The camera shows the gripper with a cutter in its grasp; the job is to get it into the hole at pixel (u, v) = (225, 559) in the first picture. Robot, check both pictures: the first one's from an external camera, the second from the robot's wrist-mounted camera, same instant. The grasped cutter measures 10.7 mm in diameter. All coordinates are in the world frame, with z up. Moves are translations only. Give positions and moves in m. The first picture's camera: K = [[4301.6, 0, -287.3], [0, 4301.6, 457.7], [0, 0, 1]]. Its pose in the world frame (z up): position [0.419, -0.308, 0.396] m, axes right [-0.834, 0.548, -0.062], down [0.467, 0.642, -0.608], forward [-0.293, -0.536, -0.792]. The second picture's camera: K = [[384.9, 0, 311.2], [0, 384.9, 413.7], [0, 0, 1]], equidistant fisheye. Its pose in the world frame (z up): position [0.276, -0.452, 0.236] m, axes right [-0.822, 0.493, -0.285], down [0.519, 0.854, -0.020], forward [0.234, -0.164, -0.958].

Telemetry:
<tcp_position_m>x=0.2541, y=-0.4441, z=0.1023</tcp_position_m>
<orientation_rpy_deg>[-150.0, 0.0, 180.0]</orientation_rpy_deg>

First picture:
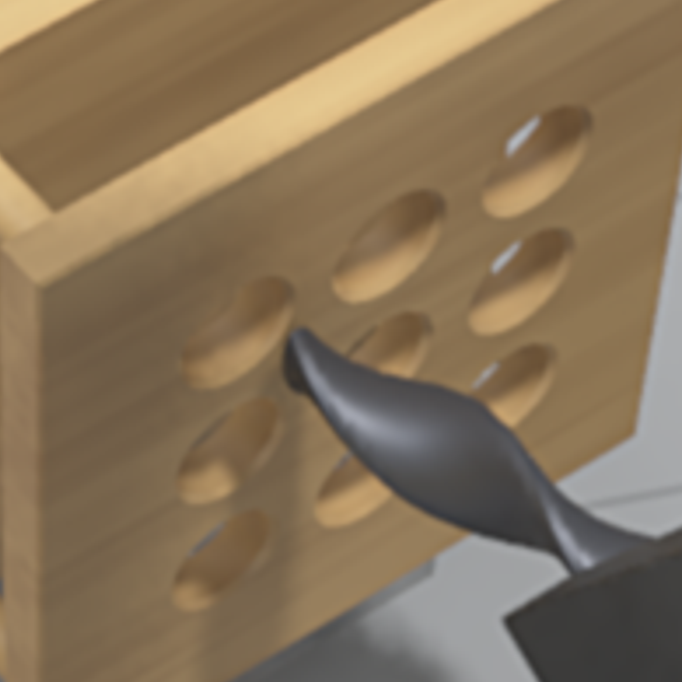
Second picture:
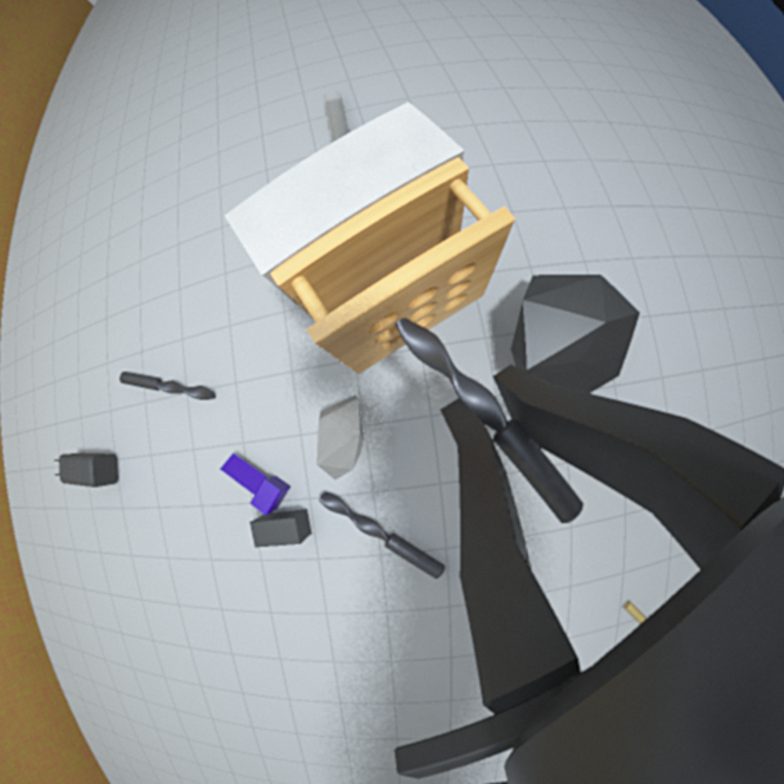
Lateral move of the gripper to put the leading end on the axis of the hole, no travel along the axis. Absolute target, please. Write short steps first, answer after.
Now at x=0.2541, y=-0.4441, z=0.1023
Move by x=0.0059, y=0.0000, z=-0.0263
x: 0.2541 + 0.0059 = 0.2600
y: -0.4441 + 0.0000 = -0.4441
z: 0.1023 - 0.0263 = 0.0760
=> x=0.2600, y=-0.4441, z=0.0760
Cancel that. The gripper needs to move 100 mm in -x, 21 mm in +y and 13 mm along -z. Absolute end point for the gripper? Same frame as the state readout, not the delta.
x=0.1541, y=-0.4231, z=0.0893
